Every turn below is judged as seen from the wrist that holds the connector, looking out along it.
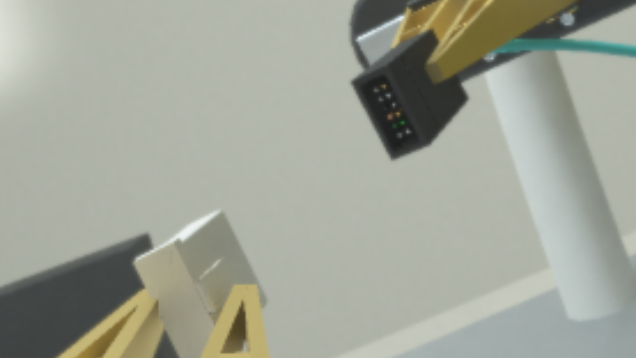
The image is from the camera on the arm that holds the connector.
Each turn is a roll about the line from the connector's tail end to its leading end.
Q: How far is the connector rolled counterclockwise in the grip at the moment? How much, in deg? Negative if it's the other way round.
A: 26
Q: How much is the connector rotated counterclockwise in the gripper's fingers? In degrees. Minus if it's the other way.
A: 26
